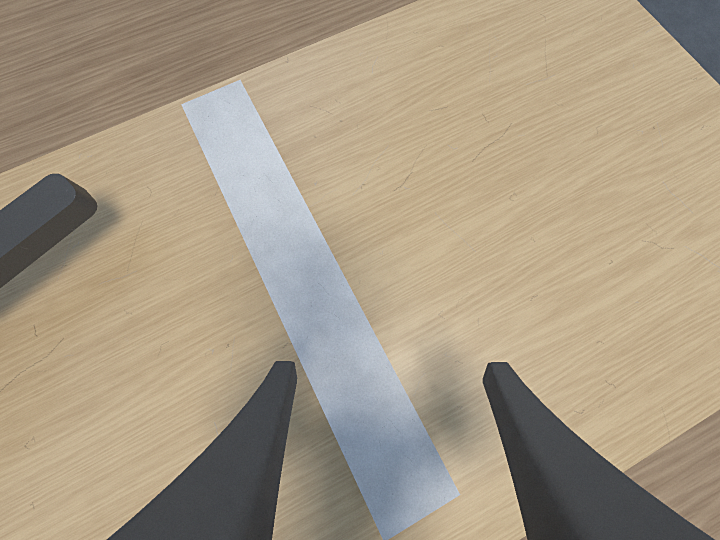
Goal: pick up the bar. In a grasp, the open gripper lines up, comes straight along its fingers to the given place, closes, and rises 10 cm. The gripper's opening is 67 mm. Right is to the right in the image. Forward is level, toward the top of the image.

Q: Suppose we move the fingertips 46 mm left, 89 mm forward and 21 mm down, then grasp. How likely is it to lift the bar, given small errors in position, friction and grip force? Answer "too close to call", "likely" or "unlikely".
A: unlikely

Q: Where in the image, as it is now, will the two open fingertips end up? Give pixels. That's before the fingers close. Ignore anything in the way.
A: (218, 178) and (355, 178)
